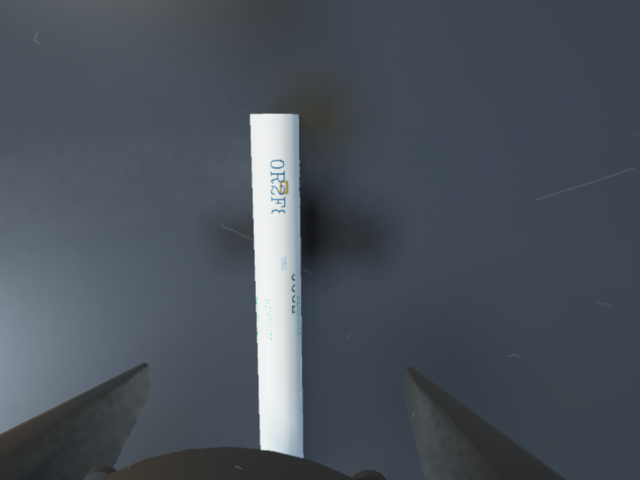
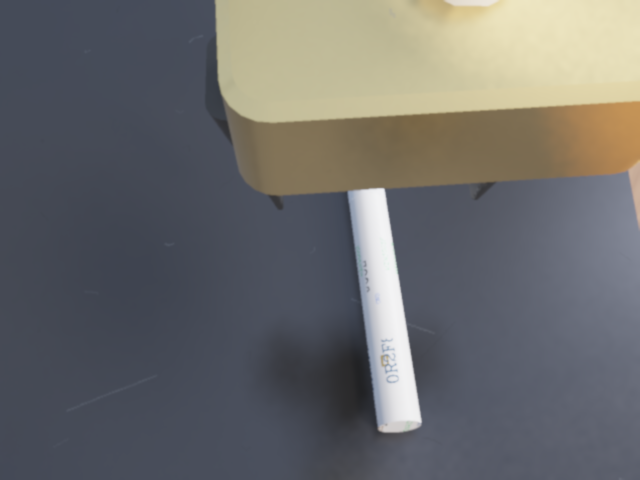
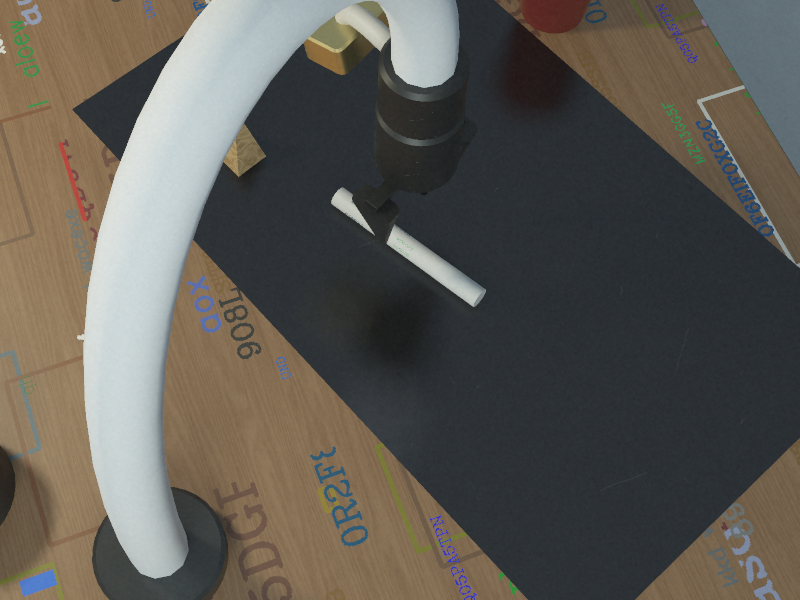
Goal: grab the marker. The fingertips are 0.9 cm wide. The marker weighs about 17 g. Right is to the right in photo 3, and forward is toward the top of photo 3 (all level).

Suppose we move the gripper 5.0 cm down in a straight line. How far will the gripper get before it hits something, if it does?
All the way
